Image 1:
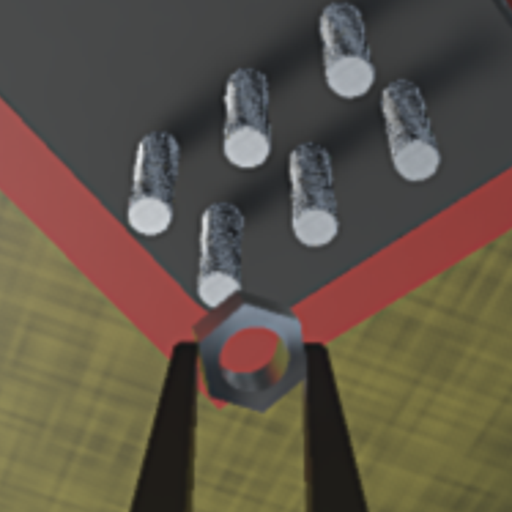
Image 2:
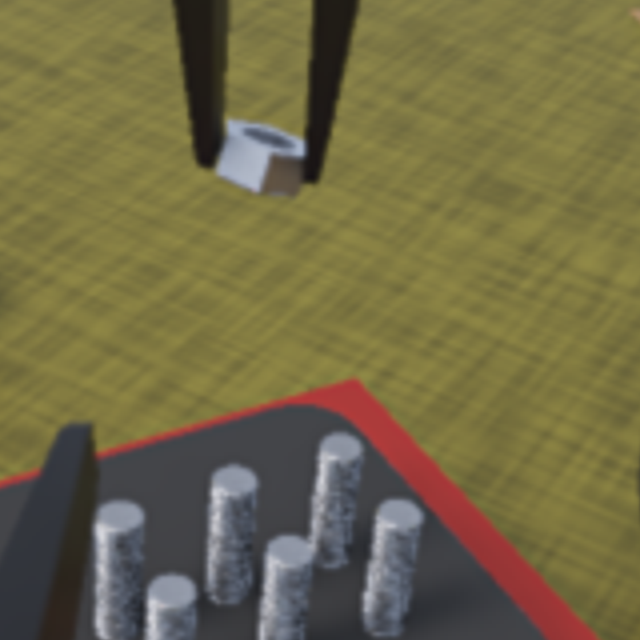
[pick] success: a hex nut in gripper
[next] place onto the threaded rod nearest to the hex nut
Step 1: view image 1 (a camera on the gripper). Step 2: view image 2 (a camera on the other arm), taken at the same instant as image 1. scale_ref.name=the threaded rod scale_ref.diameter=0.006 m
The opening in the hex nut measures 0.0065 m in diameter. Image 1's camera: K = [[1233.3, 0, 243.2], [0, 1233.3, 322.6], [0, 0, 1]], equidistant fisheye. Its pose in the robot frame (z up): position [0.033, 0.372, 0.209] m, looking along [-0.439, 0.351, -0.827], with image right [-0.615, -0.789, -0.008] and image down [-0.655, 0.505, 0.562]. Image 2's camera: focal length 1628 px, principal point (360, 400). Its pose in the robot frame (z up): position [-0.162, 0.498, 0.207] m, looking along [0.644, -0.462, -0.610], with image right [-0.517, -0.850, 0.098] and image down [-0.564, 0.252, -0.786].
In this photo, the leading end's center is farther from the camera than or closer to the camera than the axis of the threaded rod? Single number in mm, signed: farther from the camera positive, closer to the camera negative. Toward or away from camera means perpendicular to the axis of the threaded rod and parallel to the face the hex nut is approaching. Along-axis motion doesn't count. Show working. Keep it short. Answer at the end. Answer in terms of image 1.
Image 1: leading end at (244, 341), threaded rod at (246, 148)
Image 2: leading end at (256, 180), threaded rod at (234, 479)
Let g be the gap along the axis, d the offset away from image 1's camera, and s the offset to the right in image 1
s ≈ 0.1 mm
In image 1 it looks 18.7 mm out along the axis: 0.44 g + 0.9 d = 18.7
In image 2 it looks 34.6 mm out along the axis: 0.76 g - 0.65 d - 0.09 s = 34.6
Solving: g = 44.6 mm, d = -1.0 mm
Answer: -1.0
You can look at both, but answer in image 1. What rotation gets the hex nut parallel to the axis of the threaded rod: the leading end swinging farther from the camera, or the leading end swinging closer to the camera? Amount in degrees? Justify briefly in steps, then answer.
Leading end at (244, 341)
10 mm back along its center line: (264, 378)
If it were straight, that would be at (243, 405)
The difference has a component of 23.5 px closer to the camera
At about 8.82 px/mm, that's 23.5 / 8.82 = 2.7 mm
Its back end leans asin(2.7 / 10) = 16° that way, so its leading end points farther from the camera
Answer: 16 deg closer
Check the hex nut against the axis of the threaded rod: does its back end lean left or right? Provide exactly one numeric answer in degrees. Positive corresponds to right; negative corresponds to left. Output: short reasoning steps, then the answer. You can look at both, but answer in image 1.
Leading end at (244, 341)
10 mm back along its center line: (264, 378)
If it were straight, that would be at (243, 405)
The difference has a component of 19.9 px right
At about 11.11 px/mm, that's 19.9 / 11.11 = 1.8 mm
Its back end leans asin(1.8 / 10) = 10° that way, so its leading end points left
Answer: 10
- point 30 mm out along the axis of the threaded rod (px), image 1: (245, 271)
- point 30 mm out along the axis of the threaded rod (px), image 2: (247, 291)
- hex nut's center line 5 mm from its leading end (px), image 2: (269, 139)
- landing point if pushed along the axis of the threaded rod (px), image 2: (236, 474)
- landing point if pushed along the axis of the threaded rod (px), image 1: (247, 140)
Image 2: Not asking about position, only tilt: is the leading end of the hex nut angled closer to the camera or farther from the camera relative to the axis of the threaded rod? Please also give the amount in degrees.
14 deg closer
